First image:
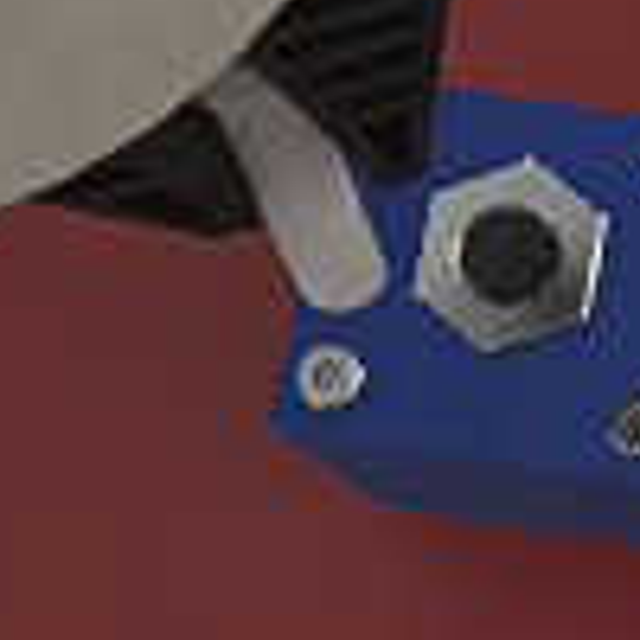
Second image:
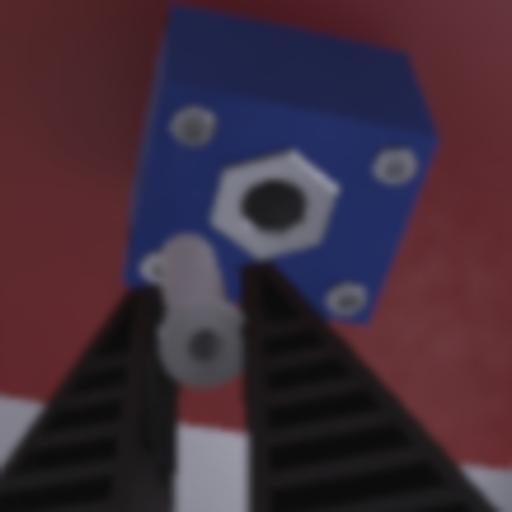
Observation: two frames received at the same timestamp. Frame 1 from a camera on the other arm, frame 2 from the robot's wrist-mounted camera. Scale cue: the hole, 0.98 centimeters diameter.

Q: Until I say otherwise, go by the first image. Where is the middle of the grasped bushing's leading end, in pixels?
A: (342, 275)

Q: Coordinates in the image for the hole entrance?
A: (507, 253)

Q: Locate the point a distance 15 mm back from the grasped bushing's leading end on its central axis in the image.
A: (296, 172)

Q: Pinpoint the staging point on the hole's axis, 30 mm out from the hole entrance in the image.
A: (396, 133)

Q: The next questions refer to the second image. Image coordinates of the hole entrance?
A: (274, 208)

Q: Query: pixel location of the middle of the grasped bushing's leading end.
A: (186, 261)

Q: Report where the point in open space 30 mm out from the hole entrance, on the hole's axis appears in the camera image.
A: (285, 338)

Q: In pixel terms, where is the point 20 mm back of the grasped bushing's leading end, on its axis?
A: (197, 311)

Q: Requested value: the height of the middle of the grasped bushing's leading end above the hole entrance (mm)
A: 7.8

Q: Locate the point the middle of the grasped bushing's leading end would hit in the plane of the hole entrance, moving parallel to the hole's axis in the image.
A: (187, 230)

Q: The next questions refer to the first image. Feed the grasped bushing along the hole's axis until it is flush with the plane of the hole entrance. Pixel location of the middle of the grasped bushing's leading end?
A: (372, 302)

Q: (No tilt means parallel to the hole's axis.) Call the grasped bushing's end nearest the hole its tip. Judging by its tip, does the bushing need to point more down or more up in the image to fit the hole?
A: up

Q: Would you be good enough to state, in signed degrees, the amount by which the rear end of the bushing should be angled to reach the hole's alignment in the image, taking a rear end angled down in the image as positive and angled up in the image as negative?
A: +17°

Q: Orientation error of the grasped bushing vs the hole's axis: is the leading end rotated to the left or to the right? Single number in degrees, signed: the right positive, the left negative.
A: -4

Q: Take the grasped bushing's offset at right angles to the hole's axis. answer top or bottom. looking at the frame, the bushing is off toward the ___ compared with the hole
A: bottom
